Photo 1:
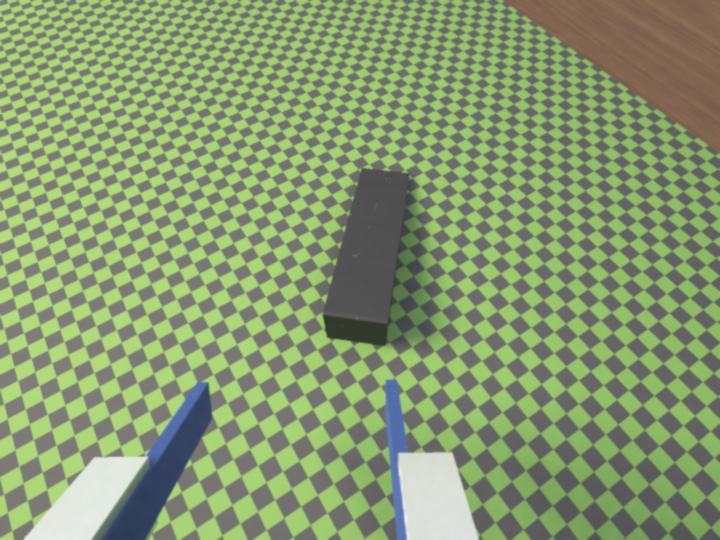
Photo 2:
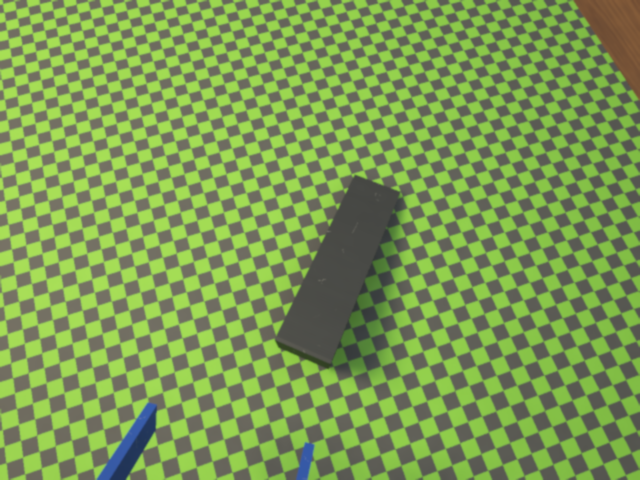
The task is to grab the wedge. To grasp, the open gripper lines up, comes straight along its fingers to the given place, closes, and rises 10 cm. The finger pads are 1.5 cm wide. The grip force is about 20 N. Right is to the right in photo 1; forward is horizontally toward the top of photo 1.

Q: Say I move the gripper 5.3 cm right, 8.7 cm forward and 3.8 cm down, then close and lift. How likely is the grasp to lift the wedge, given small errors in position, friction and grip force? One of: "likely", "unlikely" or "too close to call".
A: unlikely

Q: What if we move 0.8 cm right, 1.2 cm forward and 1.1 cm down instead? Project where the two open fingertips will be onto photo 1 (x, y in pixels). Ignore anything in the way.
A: [243, 376] and [403, 374]
